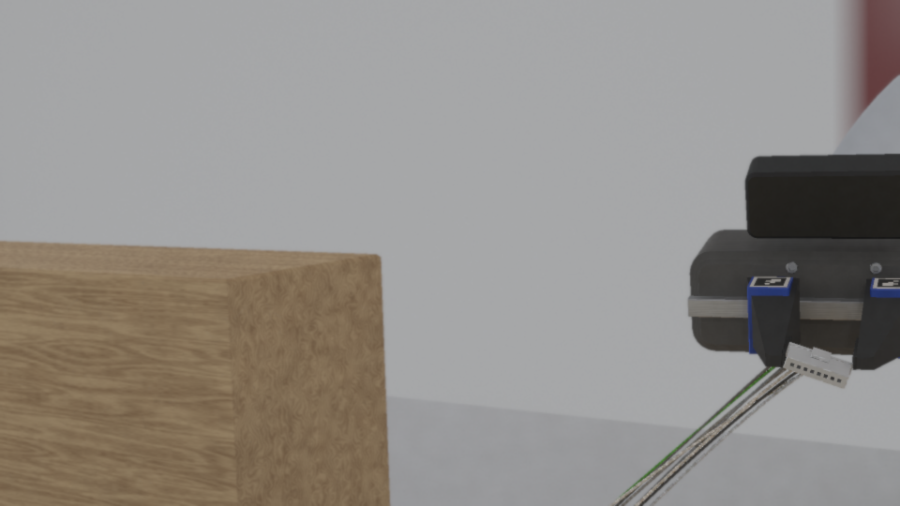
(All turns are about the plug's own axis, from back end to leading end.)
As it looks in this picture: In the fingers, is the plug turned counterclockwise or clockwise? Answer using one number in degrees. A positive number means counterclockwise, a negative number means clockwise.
-18.6

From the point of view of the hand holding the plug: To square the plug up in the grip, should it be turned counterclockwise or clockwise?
Clockwise
